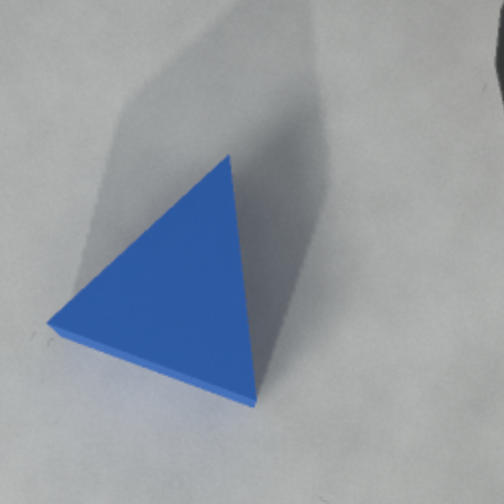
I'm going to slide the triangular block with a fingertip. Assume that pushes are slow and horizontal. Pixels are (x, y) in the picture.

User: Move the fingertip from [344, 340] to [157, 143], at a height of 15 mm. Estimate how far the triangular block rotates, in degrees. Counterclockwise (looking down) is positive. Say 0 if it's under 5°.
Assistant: 32
